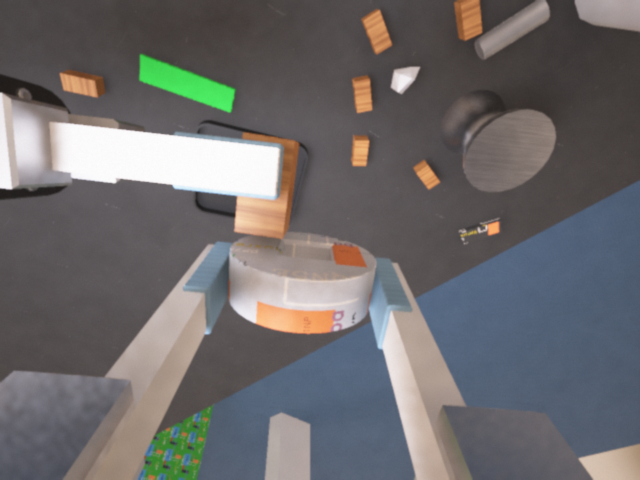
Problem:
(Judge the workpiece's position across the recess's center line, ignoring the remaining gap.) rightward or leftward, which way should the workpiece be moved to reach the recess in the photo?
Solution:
rightward
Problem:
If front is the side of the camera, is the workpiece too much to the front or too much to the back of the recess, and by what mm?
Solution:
Too much to the back, 2 mm.
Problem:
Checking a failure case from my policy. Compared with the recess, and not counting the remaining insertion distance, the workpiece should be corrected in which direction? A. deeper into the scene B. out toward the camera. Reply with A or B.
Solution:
B
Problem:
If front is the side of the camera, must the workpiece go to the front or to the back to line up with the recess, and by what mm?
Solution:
To the front, 2 mm.
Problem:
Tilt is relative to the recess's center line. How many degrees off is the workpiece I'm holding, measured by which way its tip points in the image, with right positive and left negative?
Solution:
-2.3°
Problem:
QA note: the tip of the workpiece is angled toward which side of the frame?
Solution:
Left
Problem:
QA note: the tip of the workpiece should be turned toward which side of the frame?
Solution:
Right
